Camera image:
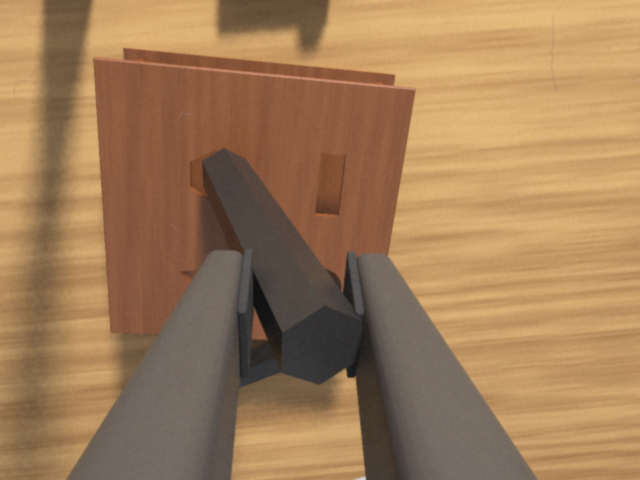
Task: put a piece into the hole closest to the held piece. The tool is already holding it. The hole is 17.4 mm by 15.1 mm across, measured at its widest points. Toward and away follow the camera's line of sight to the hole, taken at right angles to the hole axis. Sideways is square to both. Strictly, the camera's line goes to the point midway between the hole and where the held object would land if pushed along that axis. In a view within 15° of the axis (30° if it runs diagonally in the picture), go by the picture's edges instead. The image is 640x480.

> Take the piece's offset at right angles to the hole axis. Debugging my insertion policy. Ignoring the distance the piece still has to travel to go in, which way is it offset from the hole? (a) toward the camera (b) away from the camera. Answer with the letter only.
a
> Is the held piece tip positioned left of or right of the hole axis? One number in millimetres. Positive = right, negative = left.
+2.2
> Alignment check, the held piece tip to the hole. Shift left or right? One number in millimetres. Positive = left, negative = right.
+2.2
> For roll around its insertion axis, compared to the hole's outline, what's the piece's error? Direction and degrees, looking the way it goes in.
Counterclockwise 3°
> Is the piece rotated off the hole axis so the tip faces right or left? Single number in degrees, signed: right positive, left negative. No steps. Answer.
-14
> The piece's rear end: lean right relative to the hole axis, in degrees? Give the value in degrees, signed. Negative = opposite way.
+14
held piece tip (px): [224, 172]
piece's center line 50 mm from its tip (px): [262, 240]
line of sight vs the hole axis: 19°
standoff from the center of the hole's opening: 5.0 mm
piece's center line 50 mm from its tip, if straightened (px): [202, 239]
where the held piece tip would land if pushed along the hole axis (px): [226, 167]
